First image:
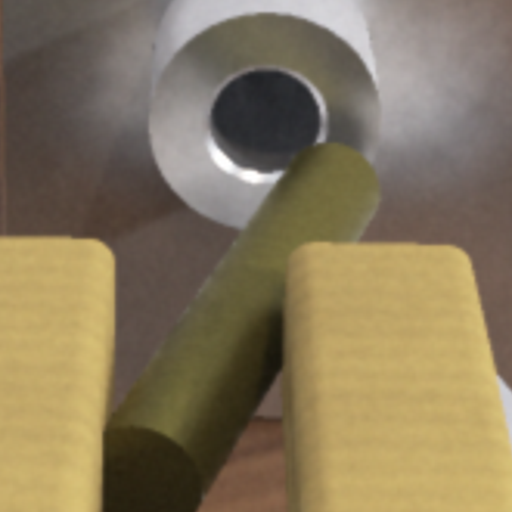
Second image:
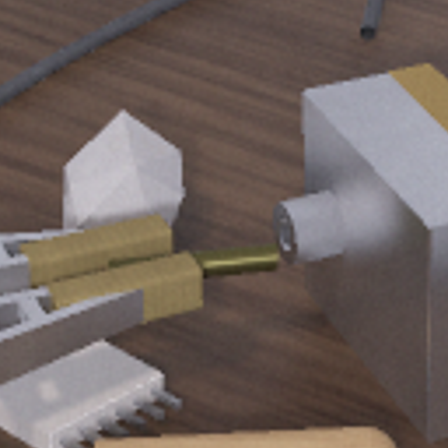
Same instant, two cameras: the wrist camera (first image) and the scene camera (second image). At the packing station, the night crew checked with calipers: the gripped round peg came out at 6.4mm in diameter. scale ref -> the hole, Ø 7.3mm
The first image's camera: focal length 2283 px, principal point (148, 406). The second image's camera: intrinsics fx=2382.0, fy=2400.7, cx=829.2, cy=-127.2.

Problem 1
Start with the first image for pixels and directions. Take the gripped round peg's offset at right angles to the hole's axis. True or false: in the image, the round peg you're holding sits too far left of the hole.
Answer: False

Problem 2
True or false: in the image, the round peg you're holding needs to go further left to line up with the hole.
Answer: True

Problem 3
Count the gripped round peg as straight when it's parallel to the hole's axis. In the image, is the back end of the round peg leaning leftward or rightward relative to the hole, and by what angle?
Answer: Leftward, 17°

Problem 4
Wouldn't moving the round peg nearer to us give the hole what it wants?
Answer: Yes

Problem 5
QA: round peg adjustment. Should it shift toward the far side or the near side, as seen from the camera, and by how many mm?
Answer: Near side, 3.4 mm

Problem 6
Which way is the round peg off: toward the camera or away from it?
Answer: Away from the camera, 3.4 mm.
